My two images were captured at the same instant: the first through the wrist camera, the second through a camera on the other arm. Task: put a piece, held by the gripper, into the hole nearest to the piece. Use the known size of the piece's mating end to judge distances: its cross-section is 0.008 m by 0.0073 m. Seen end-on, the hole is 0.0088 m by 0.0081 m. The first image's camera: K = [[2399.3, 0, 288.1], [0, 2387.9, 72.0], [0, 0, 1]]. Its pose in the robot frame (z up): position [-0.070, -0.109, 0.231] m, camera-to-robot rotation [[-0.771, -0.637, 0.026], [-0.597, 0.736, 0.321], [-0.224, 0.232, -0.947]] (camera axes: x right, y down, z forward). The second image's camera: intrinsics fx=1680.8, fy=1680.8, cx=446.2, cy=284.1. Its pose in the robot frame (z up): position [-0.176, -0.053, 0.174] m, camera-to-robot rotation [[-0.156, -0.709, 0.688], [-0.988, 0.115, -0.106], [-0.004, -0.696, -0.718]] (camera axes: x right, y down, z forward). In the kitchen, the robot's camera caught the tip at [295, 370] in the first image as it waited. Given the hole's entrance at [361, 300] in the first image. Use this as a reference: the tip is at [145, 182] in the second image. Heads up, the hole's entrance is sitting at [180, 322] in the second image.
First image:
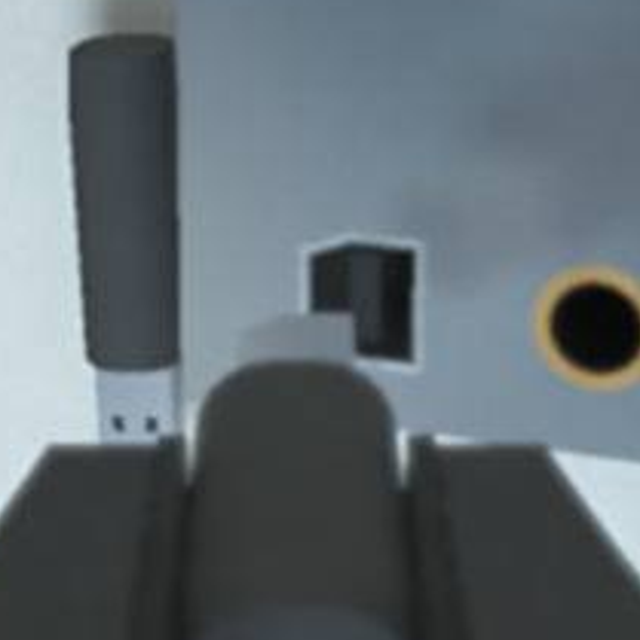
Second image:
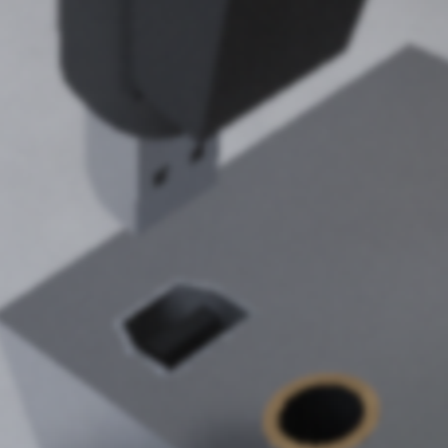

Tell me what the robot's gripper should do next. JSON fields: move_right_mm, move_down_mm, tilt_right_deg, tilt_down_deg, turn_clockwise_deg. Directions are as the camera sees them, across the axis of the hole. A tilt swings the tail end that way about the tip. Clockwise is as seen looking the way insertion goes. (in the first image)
{"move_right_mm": -0.3, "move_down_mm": 0.0, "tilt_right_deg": -20, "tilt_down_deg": 0, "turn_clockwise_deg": 0}
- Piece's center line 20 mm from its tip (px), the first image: [296, 494]
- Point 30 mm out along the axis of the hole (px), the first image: [202, 456]
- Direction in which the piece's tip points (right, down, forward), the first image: [0.00, -0.23, 0.97]
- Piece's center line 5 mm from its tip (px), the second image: [146, 140]
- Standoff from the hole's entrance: 14.7 mm
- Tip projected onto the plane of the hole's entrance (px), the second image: [182, 324]
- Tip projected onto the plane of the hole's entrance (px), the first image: [365, 301]

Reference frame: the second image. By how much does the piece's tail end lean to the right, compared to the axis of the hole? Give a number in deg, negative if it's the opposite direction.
10.1

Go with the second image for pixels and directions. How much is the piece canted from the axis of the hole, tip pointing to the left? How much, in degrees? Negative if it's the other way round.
10.1
